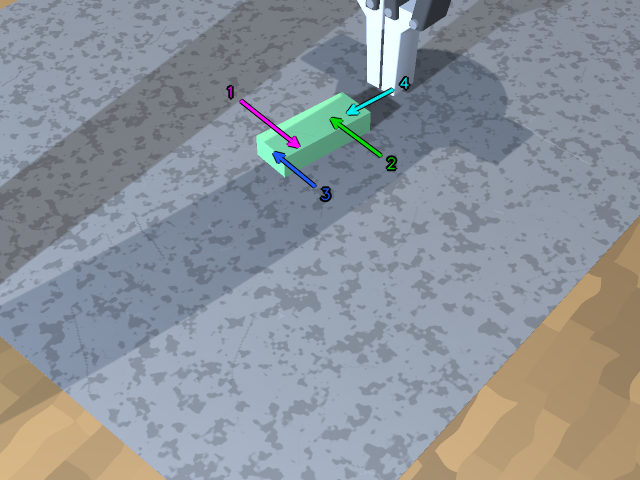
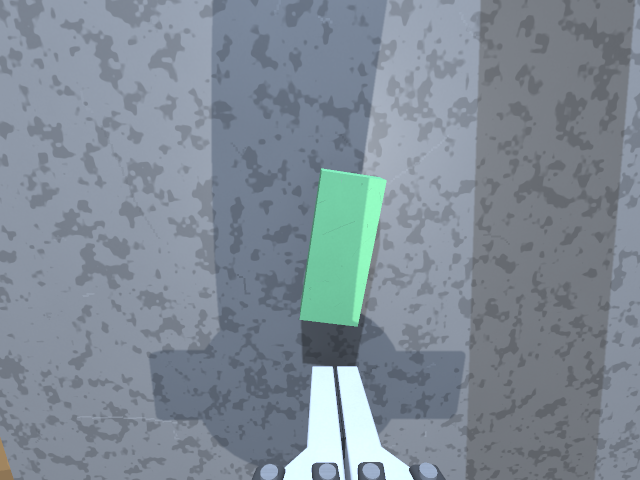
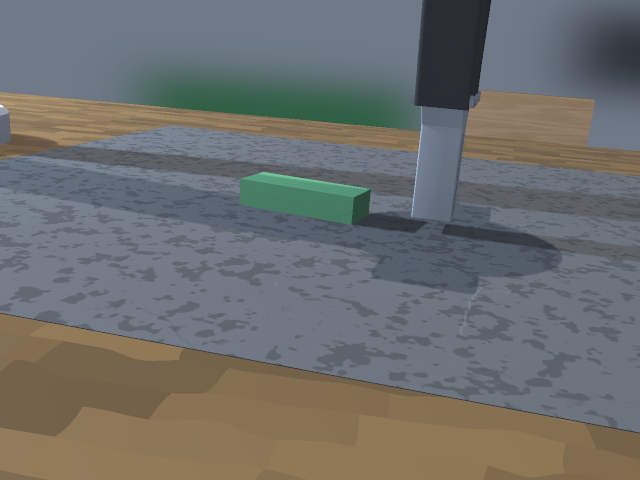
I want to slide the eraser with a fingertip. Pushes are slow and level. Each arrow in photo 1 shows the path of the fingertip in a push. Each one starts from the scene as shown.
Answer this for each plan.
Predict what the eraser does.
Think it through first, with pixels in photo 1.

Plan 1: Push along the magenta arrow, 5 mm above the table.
Center of mass: [314, 133]
Path: [241, 101] to [297, 145]
Looking along the push, its line passes 12 mm right of the center of mass.
Pushing on the right turns it counterclockwise.
Answer: It slides, and turns counterclockwise by about 35° (seen from above).

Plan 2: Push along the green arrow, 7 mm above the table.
Center of mass: [314, 133]
Path: [380, 155] to [332, 119]
Looking along the push, its line passes 13 mm right of the center of mass.
Pushing on the right turns it counterclockwise.
Answer: It slides, and turns counterclockwise by about 40° (seen from above).
